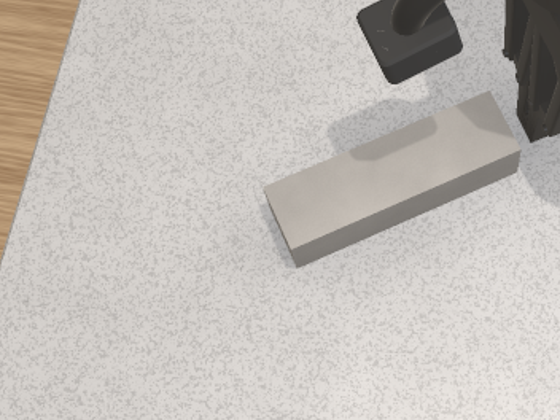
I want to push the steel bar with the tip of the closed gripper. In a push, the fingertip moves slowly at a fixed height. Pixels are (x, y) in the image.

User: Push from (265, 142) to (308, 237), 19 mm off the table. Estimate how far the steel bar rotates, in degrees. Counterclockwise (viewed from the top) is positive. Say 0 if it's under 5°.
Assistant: 29
